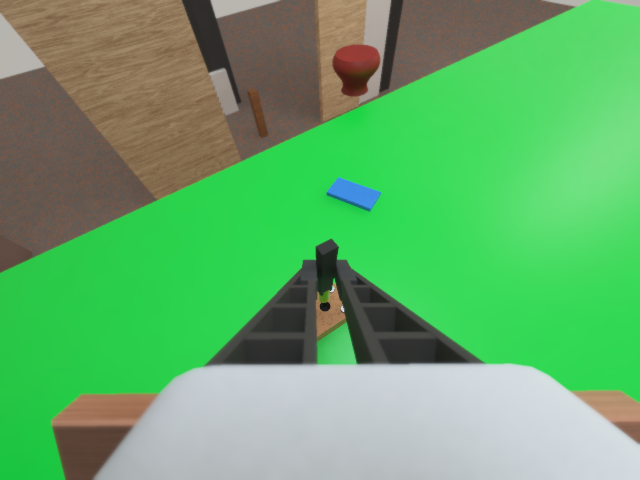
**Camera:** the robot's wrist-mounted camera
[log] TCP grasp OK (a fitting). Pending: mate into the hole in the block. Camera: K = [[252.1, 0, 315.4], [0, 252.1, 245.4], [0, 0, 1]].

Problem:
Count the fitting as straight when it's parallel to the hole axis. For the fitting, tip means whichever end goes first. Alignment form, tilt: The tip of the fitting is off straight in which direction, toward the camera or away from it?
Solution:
The tip is off straight by 4° toward the camera.
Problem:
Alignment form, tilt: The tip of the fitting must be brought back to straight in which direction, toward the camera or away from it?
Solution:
The tip must be brought back 4° away from the camera.
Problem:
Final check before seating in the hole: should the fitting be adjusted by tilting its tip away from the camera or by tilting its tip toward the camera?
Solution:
It should be adjusted by tilting its tip 4° away from the camera.
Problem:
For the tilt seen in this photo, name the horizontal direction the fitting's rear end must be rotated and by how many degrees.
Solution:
Left, 5°
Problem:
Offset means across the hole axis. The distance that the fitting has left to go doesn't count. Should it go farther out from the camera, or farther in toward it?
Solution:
Farther out from the camera, 3 mm.
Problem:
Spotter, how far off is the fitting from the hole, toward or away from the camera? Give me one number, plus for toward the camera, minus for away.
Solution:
+3 mm
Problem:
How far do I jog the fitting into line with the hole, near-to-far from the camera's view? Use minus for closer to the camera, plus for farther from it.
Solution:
+3 mm
